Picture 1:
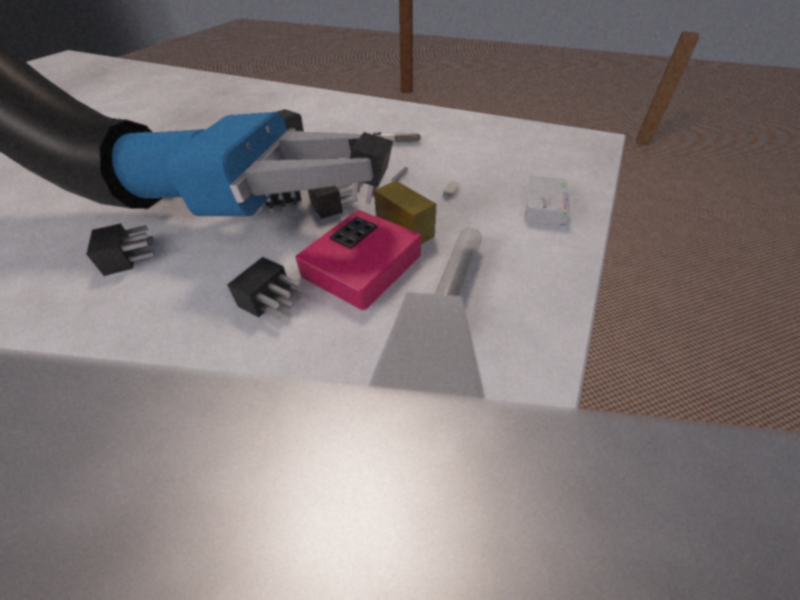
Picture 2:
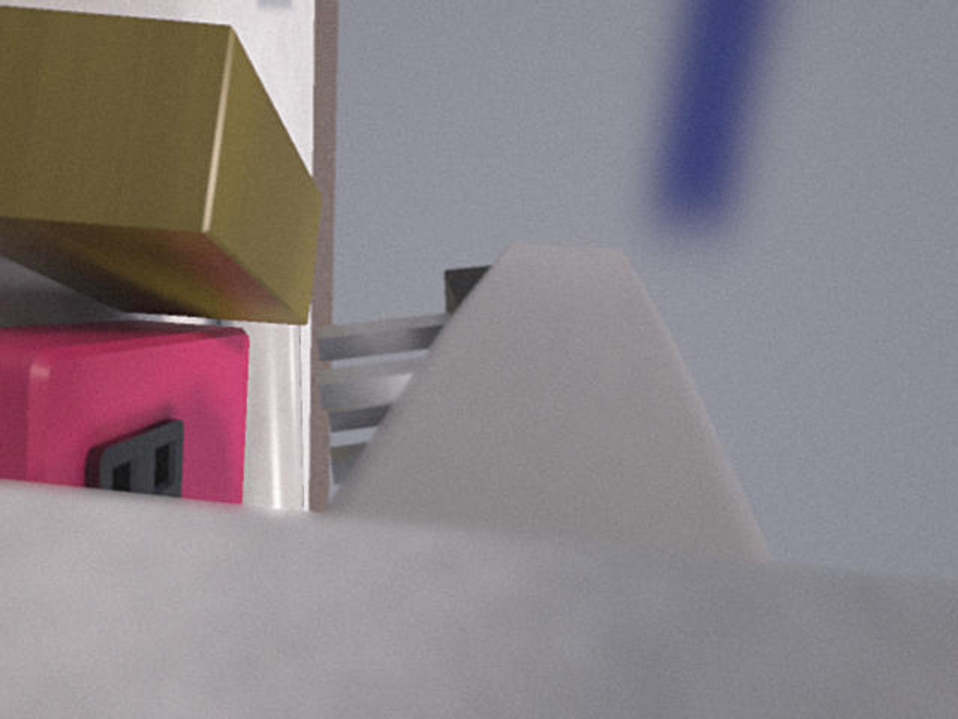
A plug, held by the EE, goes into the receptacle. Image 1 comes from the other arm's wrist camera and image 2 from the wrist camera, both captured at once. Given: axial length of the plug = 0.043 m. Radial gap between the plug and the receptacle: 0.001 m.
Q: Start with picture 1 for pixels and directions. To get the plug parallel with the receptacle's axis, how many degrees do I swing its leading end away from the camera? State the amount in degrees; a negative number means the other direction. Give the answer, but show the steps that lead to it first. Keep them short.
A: Leading end at [364, 194]
30 mm back along its center line: [370, 160]
If it were straight, that would be at [360, 159]
The difference has a component of 0.1 px away from the camera
At about 0.61 px/mm, that's 0.1 / 0.61 = 0.2 mm
Its back end leans asin(0.2 / 30) = 0° that way
=> 0

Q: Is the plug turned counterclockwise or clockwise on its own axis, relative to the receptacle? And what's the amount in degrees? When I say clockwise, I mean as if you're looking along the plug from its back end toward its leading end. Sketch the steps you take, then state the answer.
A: Across its leading end, its midline runs from [355, 191] to [373, 196]
Matched to the receptacle, that would run from [357, 189] to [371, 198]
So it's rolled about 25° counterclockwise
=> Counterclockwise, 25°

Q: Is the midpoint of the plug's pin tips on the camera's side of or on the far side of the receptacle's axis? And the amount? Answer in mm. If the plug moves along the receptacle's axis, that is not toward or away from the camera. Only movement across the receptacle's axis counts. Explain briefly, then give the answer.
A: Picture 1: leading end at [364, 194], receptacle at [353, 231]
Picture 2: leading end at [330, 439], receptacle at [143, 559]
Let g be the gap along the axis, d the offset away from picture 1's camera, and s the offset to the right in picture 1
s ≈ 12.7 mm
In picture 1 it looks 29.1 mm out along the axis: 0.81 g + 0.59 d - 0.01 s = 29.1
In picture 2 it looks 20.6 mm out along the axis: 0.92 g - 0.35 d + 0.16 s = 20.6
Solving: g = 25.6 mm, d = 14.3 mm
=> Far side, 14.3 mm

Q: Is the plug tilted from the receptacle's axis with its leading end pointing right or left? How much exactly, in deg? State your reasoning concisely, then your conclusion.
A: Leading end at [364, 194]
30 mm back along its center line: [370, 160]
If it were straight, that would be at [360, 159]
The difference has a component of 9.7 px right
At about 1.28 px/mm, that's 9.7 / 1.28 = 7.6 mm
Its back end leans asin(7.6 / 30) = 15° that way, so its leading end points left
=> Left, 15°
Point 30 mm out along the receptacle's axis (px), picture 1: [349, 200]
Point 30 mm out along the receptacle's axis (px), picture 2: [354, 572]
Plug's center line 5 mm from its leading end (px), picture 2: [366, 434]
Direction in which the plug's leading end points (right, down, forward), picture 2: [-0.97, 0.12, -0.19]
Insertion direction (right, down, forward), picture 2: [-1.00, -0.07, -0.03]
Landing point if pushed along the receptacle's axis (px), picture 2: [145, 426]
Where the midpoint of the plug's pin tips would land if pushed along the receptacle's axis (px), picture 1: [367, 219]
